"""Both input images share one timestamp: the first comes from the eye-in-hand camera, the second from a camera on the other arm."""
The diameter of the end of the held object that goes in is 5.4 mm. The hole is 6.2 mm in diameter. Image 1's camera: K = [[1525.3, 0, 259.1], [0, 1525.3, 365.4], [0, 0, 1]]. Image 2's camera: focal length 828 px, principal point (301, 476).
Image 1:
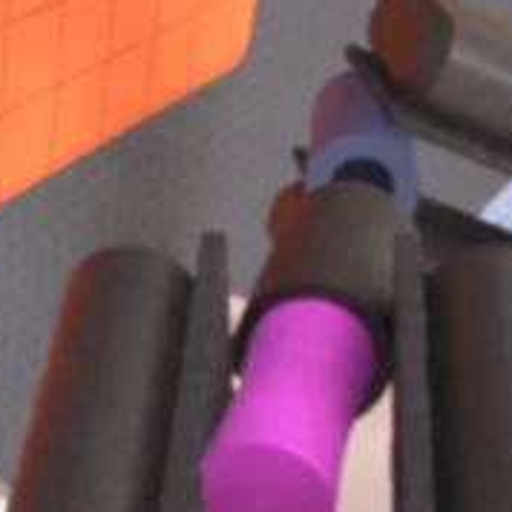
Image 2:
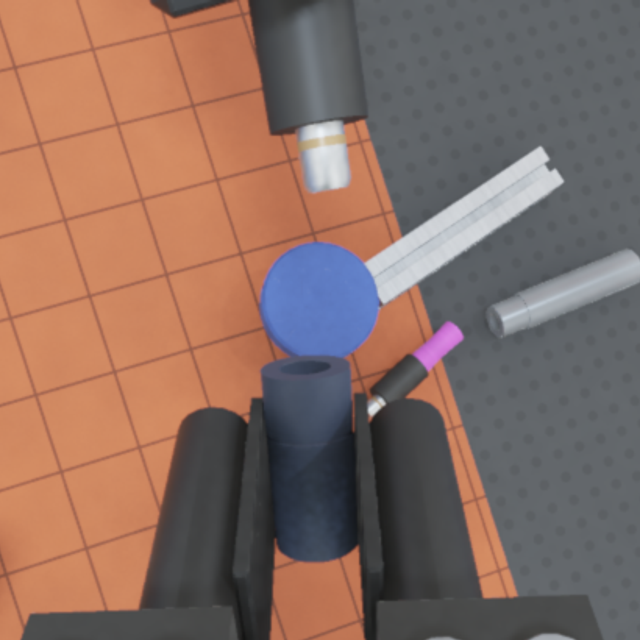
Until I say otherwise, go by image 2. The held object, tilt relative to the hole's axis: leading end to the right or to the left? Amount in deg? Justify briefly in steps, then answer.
Leading end at (328, 189)
10 mm back along its center line: (314, 94)
If it were straight, that would be at (322, 92)
The difference has a component of 8.6 px to the left
At about 9.24 px/mm, that's 8.6 / 9.24 = 0.9 mm
Its tail end leans asin(0.9 / 10) = 5° that way, so its leading end points to the right
Answer: 5° right
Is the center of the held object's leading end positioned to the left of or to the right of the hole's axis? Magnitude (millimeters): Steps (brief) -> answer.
Leading end at (328, 189), hole at (305, 367)
Gap along the axis ≈ 19.7 mm
Pushed straight in, it lands at (338, 359)
Its miss has a component of 33.1 px to the right
Scale that way ≈ 8.28 px/mm
Offset = 33.1 / 8.28 = 4.0 mm
Answer: 4.0 mm right
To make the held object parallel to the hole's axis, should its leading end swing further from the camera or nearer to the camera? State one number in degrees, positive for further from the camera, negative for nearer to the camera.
6
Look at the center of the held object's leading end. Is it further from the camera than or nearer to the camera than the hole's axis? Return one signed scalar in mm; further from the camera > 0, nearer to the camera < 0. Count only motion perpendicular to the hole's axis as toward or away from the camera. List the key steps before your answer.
Image 2: leading end at (328, 189), hole at (305, 367)
Image 1: leading end at (360, 214), hole at (361, 188)
Let g be the gap along the axis, d the offset away from image 2's camera, and s the offset to the right in image 2
s ≈ 4.0 mm
In image 2 it looks 19.5 mm out along the axis: 0.96 g + 0.27 d - 0.01 s = 19.5
In image 1 it looks -0.1 mm across the axis (right is positive): -0.89 d + 0.45 s = -0.1
Solving: g = 19.8 mm, d = 2.1 mm
Answer: 2.1
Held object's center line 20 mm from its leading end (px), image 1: (323, 322)
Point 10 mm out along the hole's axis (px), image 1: (361, 225)
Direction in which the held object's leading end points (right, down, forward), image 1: [0.19, -0.46, 0.87]
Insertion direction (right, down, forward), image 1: [0.06, -0.43, 0.90]
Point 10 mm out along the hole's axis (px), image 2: (299, 282)
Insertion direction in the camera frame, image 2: [0.07, 0.92, 0.39]
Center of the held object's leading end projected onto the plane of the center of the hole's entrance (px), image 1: (360, 142)
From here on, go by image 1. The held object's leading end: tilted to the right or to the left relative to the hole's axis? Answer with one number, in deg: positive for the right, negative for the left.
7
